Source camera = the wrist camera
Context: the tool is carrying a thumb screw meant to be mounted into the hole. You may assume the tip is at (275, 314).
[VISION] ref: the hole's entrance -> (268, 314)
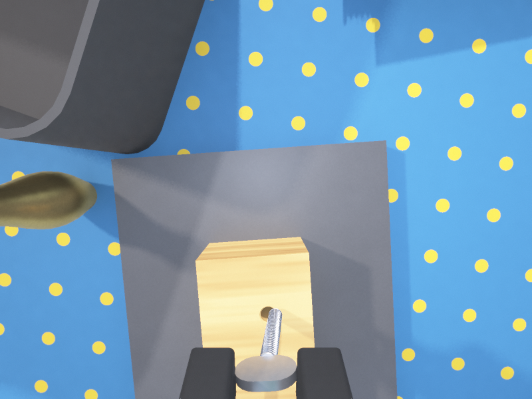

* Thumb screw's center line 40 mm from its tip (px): (263, 386)
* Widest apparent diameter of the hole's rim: 16 px
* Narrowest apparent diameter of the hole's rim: 15 px
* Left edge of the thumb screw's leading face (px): (268, 314)
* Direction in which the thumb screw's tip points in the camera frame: [0.10, -0.13, 0.99]
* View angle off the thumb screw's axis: 25°
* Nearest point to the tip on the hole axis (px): (268, 317)
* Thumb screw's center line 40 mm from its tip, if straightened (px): (279, 378)
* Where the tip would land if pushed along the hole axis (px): (275, 312)
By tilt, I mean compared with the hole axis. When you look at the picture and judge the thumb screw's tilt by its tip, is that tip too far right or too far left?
The tip is too far right.
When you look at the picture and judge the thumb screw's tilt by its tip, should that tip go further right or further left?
The tip should go further left.
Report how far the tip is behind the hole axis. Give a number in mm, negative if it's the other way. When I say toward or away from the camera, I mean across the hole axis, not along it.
-1
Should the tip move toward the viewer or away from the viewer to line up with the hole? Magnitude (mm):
Away, 1 mm
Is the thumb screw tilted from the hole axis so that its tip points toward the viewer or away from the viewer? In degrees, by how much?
Toward, 3°
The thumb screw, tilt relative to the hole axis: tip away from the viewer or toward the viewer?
Toward
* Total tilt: 6°
